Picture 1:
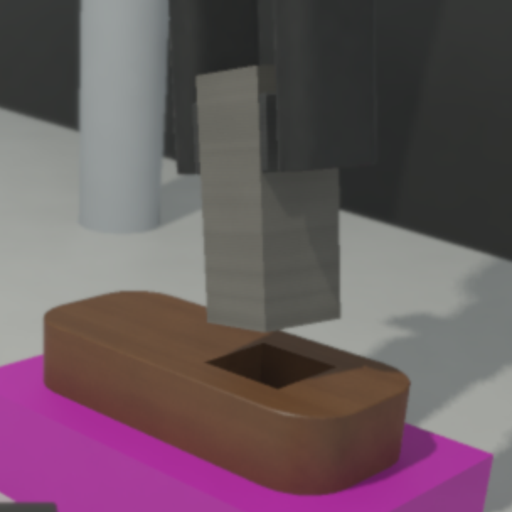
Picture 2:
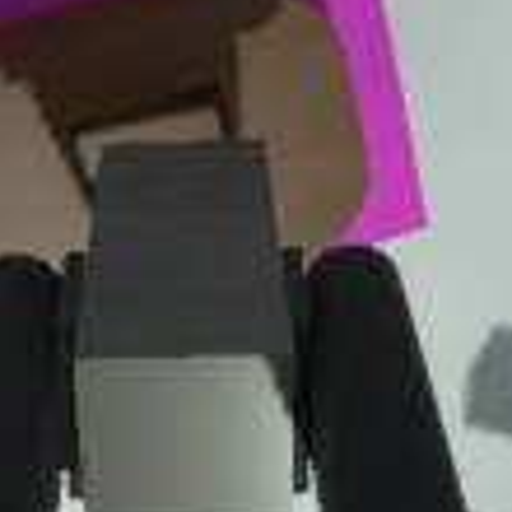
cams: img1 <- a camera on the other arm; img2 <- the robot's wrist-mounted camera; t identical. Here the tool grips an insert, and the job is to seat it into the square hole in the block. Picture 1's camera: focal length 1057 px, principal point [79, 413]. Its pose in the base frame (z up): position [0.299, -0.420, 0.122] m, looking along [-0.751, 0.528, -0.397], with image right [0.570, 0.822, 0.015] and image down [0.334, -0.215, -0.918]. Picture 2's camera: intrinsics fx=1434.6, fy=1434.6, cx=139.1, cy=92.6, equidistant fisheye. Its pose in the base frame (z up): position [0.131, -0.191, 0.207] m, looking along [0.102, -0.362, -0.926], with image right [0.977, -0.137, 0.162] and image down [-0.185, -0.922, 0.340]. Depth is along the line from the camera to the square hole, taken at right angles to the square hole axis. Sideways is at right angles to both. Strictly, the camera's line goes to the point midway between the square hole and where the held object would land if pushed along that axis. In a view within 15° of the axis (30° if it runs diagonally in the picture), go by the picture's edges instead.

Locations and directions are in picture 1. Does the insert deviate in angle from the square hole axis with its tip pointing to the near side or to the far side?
Near side

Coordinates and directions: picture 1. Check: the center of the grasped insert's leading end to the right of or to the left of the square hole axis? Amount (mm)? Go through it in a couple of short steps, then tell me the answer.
Tip at [272, 320], square hole at [270, 364]
Gap along the axis ≈ 10.2 mm
Pushed straight in, it lands at [268, 367]
Its miss has a component of 1.4 px left
Scale that way ≈ 4.81 px/mm
Offset = 1.4 / 4.81 = 0.3 mm
Final answer: Left, 0.3 mm

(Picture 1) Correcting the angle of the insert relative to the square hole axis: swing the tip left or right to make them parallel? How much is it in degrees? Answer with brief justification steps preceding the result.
Tip at [272, 320]
30 mm back along its center line: [268, 171]
If it were straight, that would be at [286, 173]
The difference has a component of 18.3 px left
At about 5.14 px/mm, that's 18.3 / 5.14 = 3.6 mm
Its back end leans asin(3.6 / 30) = 7° that way, so its tip points right
Final answer: Left, 7°

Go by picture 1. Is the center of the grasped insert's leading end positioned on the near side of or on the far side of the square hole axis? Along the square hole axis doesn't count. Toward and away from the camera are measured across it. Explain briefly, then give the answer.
Picture 1: tip at [272, 320], square hole at [270, 364]
Picture 2: tip at [185, 215], square hole at [162, 173]
Let g be the gap along the axis, d the offset away from picture 1's camera, and s the offset to the right in picture 1
s ≈ -0.3 mm
In picture 1 it looks 9.1 mm out along the axis: 0.94 g + 0.35 d = 9.1
In picture 2 it looks 5.7 mm out along the axis: 0.43 g - 0.79 d - 0.45 s = 5.7
Solving: g = 10.2 mm, d = -1.5 mm
Final answer: Near side

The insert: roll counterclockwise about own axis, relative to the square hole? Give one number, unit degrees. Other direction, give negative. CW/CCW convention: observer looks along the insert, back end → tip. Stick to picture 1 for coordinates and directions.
-12

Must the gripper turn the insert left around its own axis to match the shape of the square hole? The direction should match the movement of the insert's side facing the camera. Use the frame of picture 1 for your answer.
No
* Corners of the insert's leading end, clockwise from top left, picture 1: [207, 322], [279, 310], [340, 318], [265, 332]
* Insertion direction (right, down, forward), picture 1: [-0.01, 0.92, 0.40]
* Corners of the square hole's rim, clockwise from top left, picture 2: [65, 127], [218, 80], [253, 216], [107, 263]
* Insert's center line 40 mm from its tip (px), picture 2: [186, 392]
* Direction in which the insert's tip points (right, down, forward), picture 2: [0.03, -0.35, 0.94]
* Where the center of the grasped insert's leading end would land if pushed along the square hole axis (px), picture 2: [169, 181]
